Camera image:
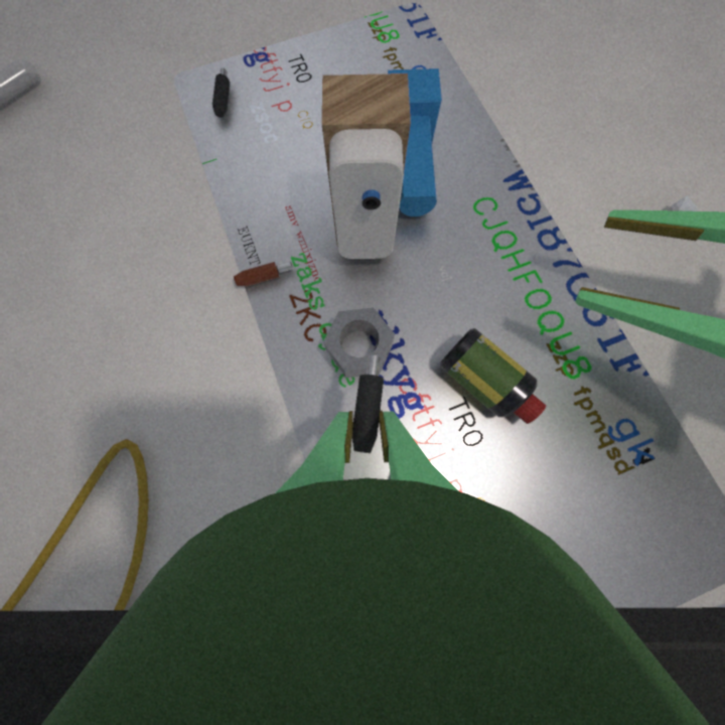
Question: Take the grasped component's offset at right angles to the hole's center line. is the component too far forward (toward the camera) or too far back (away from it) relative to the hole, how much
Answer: too far back, 4.5 mm
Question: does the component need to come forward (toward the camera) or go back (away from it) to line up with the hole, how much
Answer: forward, 4.5 mm
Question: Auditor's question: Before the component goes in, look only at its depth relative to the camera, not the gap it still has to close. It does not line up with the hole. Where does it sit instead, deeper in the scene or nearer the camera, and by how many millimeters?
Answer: Deeper in the scene, 4.5 mm
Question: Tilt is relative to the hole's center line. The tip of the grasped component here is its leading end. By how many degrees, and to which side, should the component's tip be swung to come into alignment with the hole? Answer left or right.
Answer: 8 degrees, left
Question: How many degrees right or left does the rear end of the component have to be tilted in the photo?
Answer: 8° right.
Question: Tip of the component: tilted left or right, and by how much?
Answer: Right by 8°
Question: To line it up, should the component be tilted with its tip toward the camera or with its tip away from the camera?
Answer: Tilt it 3° with its tip toward the camera.
